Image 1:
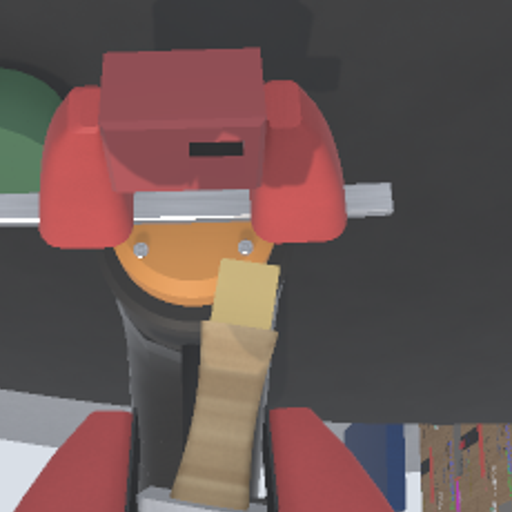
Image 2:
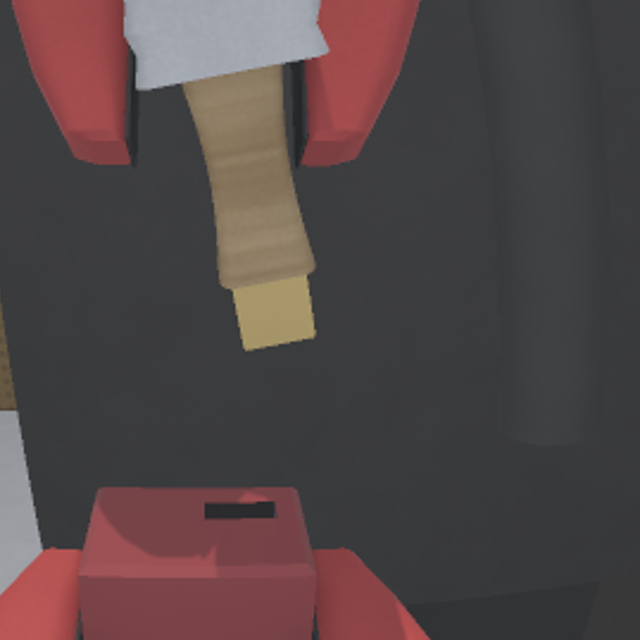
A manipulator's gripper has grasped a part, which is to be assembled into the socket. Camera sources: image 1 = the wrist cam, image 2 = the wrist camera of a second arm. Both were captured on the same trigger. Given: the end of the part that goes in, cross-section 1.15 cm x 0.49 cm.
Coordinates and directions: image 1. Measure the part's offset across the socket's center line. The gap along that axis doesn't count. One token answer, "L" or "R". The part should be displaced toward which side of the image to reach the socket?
L
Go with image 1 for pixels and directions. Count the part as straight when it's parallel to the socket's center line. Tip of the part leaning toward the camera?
Yes
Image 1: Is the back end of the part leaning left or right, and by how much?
Left, 12°
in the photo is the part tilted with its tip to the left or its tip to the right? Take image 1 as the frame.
right
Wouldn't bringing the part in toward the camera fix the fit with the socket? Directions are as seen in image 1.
No
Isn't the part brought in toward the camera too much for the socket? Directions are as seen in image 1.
Yes
